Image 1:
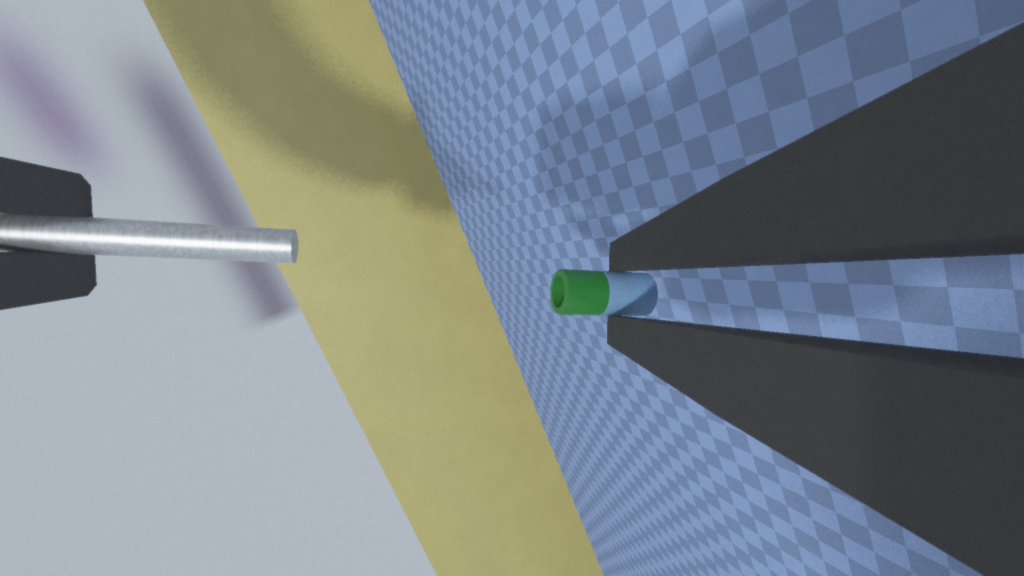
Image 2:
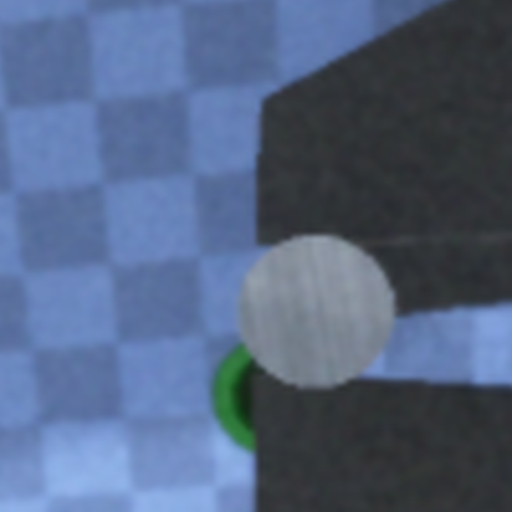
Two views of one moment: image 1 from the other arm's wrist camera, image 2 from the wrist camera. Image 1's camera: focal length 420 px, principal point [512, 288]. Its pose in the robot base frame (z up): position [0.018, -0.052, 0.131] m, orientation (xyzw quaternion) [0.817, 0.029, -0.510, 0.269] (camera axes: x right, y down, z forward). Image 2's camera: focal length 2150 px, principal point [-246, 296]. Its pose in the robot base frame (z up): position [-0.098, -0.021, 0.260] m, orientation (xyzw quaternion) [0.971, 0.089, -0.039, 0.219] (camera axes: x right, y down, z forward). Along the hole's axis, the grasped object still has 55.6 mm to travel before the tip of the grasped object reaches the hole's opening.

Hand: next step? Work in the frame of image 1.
Shift the grasped object 7 mm down in the image and 8 mm away from the camera. Then push it straight in.
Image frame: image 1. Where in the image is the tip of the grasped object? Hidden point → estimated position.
[294, 246]
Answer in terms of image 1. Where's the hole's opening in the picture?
[557, 291]
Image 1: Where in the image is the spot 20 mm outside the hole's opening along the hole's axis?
[475, 289]
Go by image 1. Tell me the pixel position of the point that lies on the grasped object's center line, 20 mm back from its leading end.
[166, 239]
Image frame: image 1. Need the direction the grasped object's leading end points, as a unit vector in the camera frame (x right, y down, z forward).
[0.96, 0.03, 0.27]
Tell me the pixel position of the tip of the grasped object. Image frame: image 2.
[343, 308]
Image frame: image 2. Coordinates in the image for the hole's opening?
[274, 396]
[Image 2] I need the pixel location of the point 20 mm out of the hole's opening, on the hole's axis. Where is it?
[260, 407]
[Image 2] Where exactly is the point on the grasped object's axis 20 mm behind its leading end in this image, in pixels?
[333, 309]
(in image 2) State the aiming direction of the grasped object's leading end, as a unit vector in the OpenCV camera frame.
[0.29, 0.00, 0.96]
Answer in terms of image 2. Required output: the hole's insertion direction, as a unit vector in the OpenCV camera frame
[0.29, 0.00, 0.96]
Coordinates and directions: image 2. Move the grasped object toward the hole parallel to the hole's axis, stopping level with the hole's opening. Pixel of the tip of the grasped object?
[359, 306]
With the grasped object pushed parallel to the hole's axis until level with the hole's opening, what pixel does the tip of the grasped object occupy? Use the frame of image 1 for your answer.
[572, 261]
